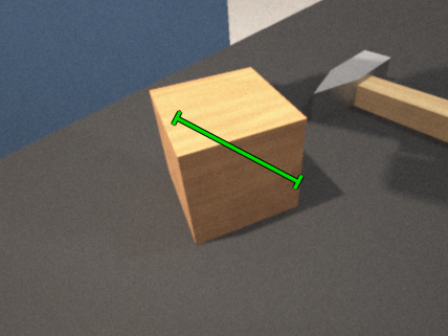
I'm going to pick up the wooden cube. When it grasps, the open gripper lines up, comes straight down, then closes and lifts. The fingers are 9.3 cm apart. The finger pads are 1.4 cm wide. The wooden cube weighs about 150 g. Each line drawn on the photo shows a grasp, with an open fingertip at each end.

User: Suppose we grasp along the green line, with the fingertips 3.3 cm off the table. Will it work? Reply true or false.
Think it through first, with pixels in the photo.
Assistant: Open fingertips: (176, 118) and (298, 181)
Way in: clear.
The fingers overlap it by 2.9 cm from their tips.
Width at the pads: 7.9 cm
Once gripped, the pads press on it about 5° from head-on.
Weight: about 150 g
Center of mass: (225, 149), 0.4 cm horizontally from the middle of where it's gripped
The pads can hold that.
Answer: true
